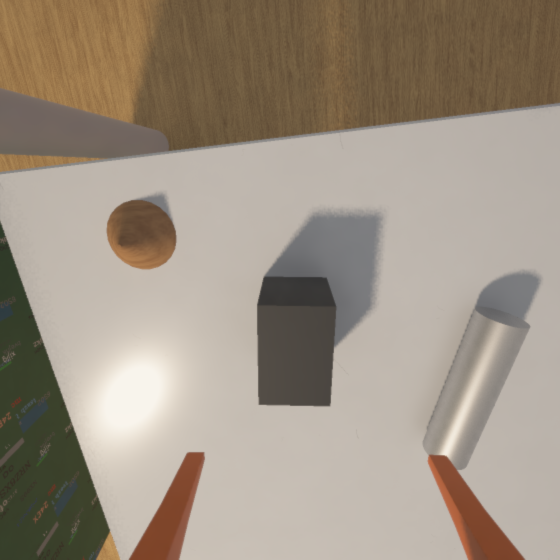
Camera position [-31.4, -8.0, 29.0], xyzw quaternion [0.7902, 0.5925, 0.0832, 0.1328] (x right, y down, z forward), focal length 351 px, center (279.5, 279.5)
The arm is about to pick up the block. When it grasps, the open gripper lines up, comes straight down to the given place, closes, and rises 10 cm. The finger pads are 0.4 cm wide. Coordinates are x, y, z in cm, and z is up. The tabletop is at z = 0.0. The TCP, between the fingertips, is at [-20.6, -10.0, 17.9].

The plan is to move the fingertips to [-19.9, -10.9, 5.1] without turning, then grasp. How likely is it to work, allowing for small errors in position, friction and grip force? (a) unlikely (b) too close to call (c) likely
c

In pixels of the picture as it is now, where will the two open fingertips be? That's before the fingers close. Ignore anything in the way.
[236, 331] and [353, 332]

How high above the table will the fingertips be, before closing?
5.1 cm

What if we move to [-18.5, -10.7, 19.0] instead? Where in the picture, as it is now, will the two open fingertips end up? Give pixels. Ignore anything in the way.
[201, 522] and [429, 526]

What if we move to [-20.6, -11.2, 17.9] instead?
[177, 461] and [398, 464]

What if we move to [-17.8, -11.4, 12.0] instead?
[222, 418] and [373, 419]

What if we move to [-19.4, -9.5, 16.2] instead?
[233, 444] and [428, 446]
